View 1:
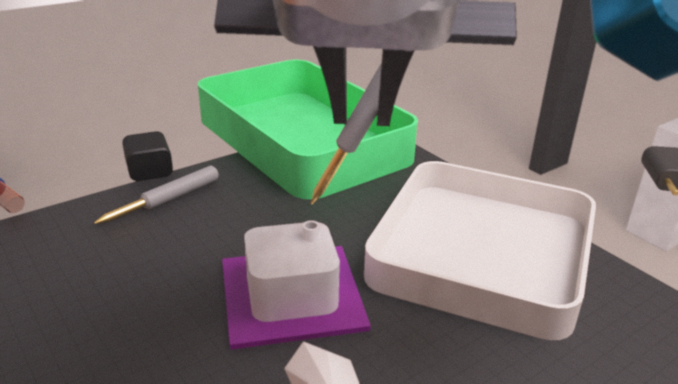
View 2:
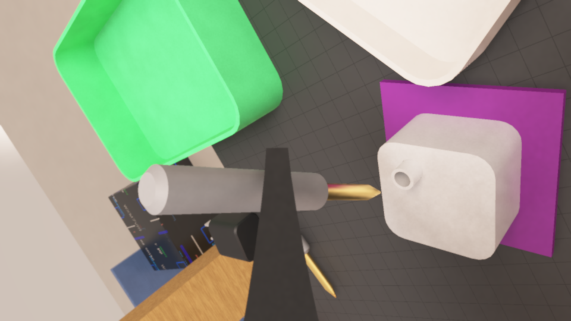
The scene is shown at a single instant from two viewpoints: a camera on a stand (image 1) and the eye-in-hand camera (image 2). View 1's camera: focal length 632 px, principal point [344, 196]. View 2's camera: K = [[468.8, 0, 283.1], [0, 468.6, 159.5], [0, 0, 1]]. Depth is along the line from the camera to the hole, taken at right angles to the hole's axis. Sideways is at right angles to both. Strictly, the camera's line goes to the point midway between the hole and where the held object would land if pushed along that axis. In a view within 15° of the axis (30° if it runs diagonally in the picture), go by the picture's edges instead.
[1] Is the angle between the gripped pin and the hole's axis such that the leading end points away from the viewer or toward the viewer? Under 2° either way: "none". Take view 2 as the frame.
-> Away
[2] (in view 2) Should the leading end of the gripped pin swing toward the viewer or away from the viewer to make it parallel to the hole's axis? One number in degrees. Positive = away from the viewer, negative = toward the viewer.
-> -21
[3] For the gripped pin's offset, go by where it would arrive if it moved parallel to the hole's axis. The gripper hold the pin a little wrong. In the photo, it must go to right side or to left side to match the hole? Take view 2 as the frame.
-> Right side
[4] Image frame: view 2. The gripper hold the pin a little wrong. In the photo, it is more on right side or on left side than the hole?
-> Left side
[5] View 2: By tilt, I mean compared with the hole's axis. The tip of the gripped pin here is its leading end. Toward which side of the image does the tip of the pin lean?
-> Right
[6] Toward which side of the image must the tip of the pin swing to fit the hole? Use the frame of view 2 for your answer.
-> Left
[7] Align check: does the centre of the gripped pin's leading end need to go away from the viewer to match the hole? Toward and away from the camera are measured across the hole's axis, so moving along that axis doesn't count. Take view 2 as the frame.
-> No
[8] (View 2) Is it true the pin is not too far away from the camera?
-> No
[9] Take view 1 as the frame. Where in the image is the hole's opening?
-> [311, 225]
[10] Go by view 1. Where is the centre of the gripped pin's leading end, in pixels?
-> [311, 204]
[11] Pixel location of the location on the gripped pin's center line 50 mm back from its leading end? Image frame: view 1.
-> [356, 126]
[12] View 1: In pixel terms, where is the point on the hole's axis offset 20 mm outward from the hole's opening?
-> [311, 194]
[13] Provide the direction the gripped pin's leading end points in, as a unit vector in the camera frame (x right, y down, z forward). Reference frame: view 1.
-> [-0.50, 0.82, 0.28]
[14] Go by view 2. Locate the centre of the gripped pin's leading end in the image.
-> [379, 192]
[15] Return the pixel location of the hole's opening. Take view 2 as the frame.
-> [402, 179]
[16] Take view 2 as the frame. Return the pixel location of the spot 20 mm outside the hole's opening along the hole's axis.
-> [375, 206]
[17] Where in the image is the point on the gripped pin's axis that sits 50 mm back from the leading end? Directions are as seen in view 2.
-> [287, 191]
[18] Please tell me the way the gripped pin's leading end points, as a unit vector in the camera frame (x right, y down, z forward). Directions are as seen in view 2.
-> [0.70, 0.06, 0.71]
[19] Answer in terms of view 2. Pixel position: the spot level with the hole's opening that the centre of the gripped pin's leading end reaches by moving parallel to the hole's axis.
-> [395, 176]
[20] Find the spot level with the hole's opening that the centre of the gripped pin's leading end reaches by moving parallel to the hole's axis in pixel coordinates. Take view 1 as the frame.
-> [311, 222]
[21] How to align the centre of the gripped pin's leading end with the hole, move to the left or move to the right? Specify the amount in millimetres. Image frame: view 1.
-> Left, 0.1 mm
